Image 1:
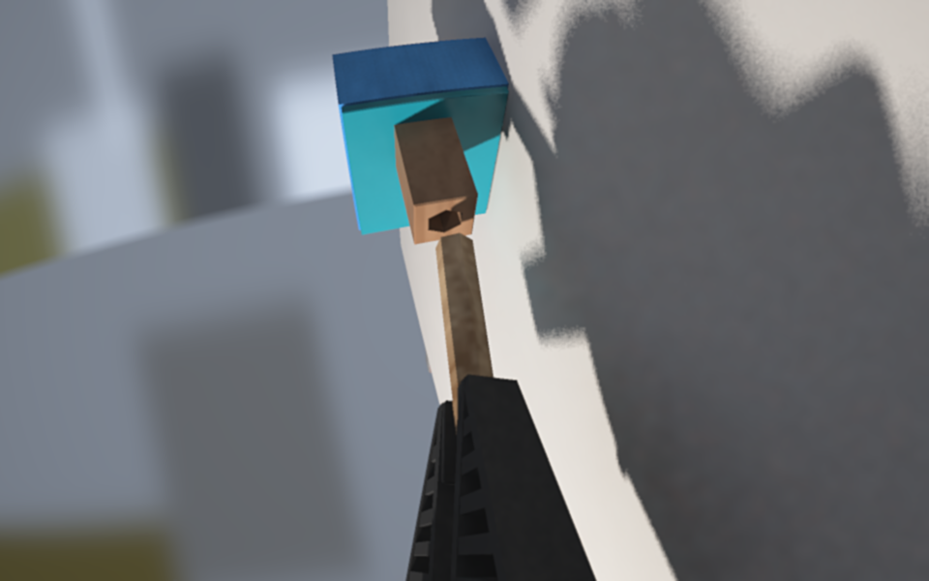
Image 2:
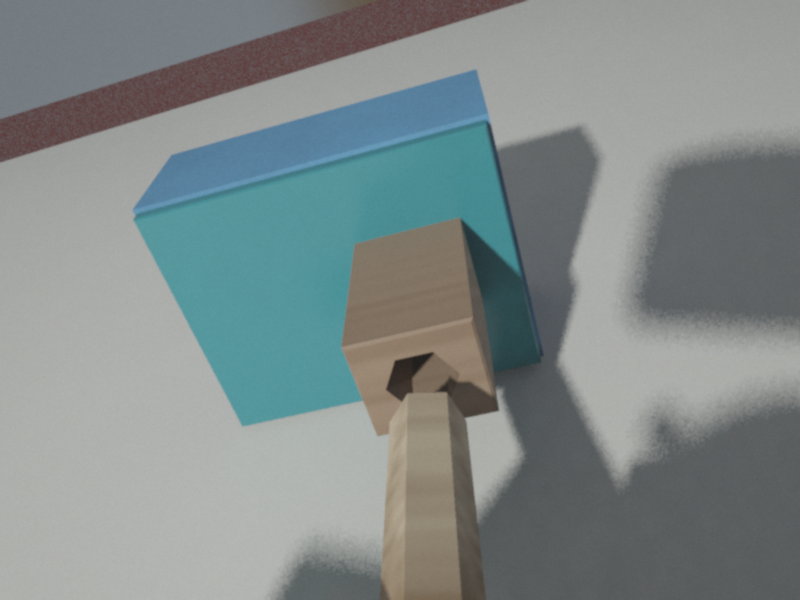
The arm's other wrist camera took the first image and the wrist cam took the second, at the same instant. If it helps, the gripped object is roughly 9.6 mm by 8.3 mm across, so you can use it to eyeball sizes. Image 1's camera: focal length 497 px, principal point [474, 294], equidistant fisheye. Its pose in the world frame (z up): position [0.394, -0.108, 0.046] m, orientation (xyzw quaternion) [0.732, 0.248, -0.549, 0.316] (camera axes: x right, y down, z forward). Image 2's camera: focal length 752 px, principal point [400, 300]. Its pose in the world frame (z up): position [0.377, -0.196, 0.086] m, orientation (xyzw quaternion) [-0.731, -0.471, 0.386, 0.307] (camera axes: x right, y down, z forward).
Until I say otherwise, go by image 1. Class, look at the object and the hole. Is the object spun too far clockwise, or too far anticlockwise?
clockwise
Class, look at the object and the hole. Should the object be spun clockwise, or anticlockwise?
anticlockwise
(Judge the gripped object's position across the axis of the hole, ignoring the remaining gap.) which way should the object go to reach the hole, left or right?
left
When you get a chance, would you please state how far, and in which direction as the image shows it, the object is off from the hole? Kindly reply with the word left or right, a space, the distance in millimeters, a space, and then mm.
right 1 mm
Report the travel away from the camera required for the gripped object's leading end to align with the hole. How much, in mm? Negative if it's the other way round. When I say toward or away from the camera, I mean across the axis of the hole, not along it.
0
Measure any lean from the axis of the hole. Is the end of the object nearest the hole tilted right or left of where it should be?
right
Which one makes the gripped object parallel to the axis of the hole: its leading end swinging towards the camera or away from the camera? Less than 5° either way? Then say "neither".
neither
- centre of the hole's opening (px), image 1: [445, 221]
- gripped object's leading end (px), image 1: [454, 243]
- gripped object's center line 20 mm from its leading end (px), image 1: [463, 316]
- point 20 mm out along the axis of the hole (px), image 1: [464, 289]
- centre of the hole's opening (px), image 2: [422, 381]
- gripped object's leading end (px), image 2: [428, 421]
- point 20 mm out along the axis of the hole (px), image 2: [425, 495]
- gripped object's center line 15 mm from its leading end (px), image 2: [430, 500]
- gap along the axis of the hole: 7 mm
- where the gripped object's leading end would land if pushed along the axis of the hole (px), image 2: [426, 384]
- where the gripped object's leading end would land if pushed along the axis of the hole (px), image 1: [447, 220]
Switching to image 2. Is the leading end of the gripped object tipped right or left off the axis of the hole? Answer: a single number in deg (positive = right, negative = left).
0
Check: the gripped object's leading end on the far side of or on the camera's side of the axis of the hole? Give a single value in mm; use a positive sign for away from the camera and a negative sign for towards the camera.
0
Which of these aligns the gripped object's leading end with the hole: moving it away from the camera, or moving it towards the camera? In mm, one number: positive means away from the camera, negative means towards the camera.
0
